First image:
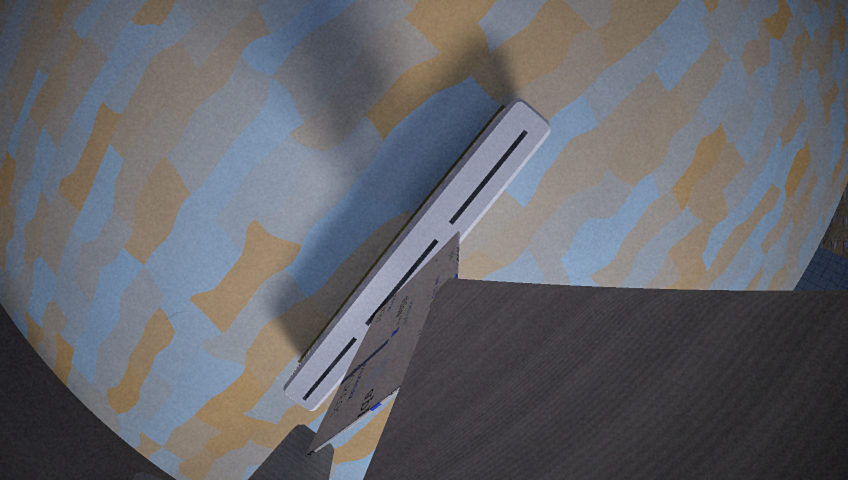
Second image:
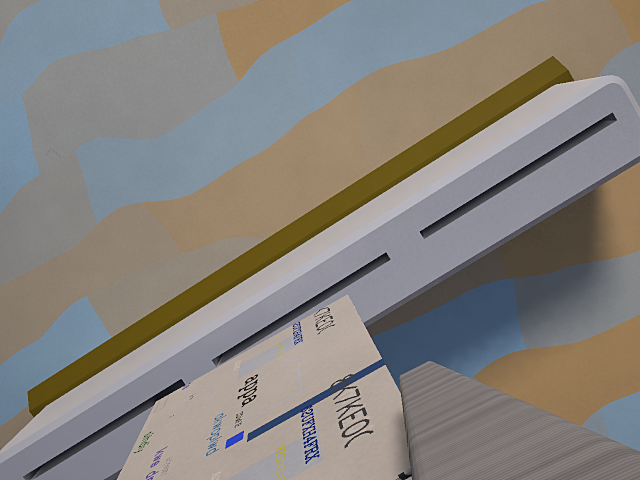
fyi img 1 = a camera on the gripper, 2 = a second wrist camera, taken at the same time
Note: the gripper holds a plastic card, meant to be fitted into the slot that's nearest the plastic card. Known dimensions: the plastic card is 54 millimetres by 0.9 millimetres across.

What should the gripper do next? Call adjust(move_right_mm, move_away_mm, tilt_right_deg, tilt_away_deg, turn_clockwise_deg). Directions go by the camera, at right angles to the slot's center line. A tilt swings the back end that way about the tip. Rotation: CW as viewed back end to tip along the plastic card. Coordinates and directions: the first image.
adjust(-5.8, 10.6, 3, -6, -4)
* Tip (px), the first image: (415, 275)
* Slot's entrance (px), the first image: (400, 284)
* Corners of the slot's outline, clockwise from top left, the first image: (434, 238), (438, 241), (368, 326), (364, 323)
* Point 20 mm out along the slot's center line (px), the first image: (395, 298)
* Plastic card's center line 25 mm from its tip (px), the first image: (406, 299)
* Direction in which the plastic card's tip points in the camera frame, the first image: [0.11, -0.27, 0.96]
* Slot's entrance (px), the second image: (299, 310)
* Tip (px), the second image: (252, 349)
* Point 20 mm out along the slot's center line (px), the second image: (293, 335)
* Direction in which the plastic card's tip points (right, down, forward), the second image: [-0.07, -0.12, 0.99]
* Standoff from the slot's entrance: 13.9 mm
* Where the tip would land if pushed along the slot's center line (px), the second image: (259, 330)
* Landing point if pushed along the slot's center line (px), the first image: (417, 267)
